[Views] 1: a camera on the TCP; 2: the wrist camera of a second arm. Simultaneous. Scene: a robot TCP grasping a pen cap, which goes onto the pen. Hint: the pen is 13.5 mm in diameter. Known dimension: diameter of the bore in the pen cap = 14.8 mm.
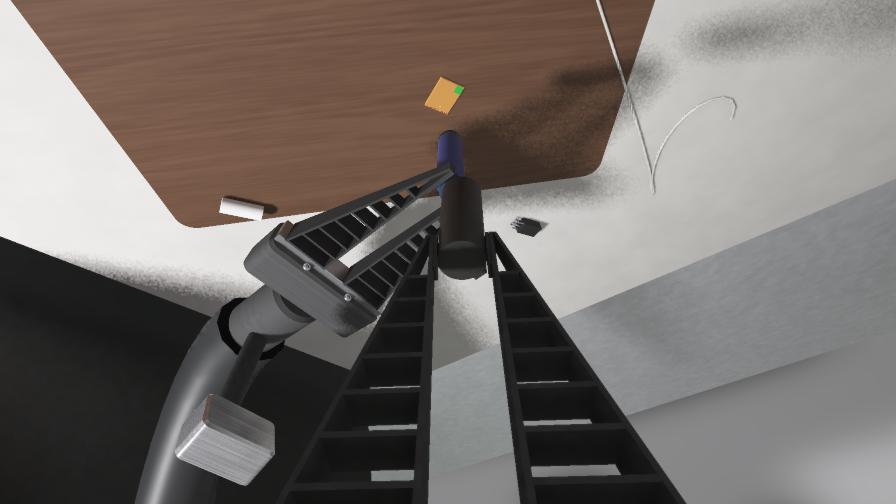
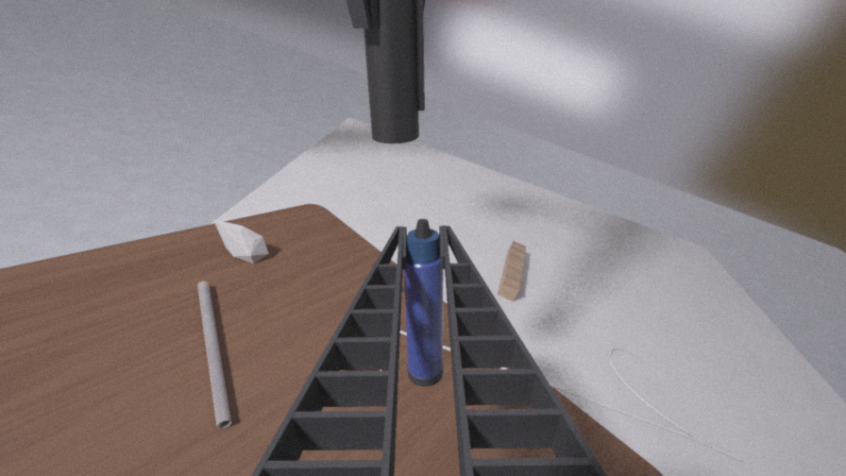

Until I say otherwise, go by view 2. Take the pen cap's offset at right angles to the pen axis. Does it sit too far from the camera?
Yes.

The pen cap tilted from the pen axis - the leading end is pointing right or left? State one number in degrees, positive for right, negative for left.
0

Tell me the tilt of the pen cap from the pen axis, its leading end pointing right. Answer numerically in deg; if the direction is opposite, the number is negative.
0
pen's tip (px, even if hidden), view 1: [450, 198]
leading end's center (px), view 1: [461, 193]
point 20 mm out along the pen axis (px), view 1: [450, 217]
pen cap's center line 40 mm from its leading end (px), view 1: [461, 245]
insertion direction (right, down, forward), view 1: [0.01, -0.58, 0.81]
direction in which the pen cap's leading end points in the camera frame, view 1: [0.03, -0.59, 0.81]
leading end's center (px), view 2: [395, 137]
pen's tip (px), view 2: [422, 220]
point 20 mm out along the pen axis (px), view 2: [421, 169]
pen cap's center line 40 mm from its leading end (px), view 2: [389, 17]
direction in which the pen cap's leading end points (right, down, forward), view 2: [0.02, 0.88, 0.48]
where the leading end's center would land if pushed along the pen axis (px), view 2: [398, 205]
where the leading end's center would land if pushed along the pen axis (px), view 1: [460, 167]

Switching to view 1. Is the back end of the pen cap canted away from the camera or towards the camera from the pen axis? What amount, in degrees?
away, 1 degree
